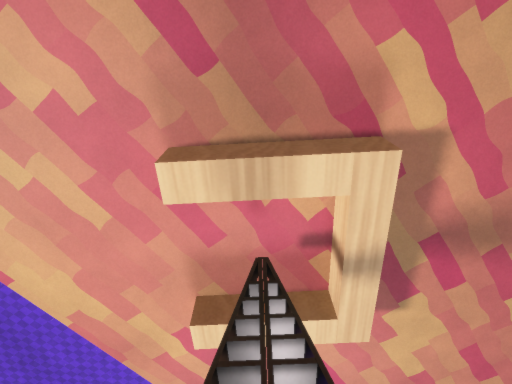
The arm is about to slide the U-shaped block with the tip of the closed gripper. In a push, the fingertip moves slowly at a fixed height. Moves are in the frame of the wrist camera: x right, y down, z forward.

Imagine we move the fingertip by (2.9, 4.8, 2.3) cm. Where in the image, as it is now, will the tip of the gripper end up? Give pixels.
(308, 333)

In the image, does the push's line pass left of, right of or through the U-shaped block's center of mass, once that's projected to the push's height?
Left of it

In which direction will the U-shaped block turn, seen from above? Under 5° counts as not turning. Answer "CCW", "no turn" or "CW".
CCW

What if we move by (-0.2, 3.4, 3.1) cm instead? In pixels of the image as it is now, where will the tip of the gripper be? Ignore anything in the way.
(258, 305)
